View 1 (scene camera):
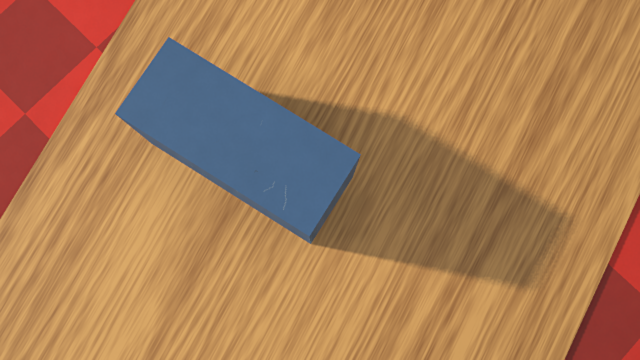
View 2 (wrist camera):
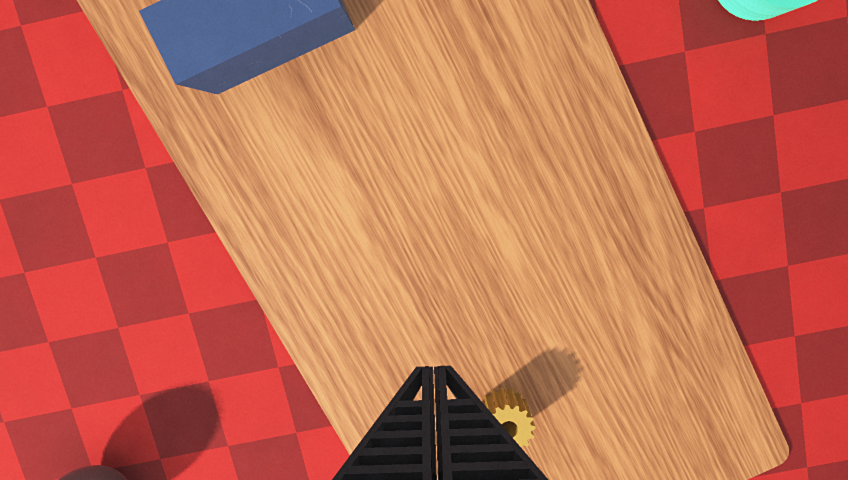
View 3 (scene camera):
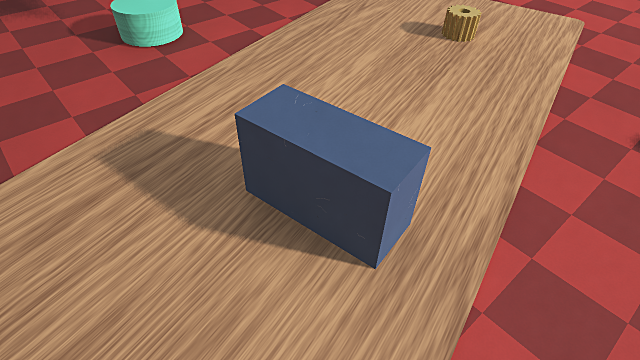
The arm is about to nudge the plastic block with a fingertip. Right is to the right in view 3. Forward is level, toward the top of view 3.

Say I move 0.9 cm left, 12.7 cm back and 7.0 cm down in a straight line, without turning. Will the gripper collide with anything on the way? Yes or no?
No
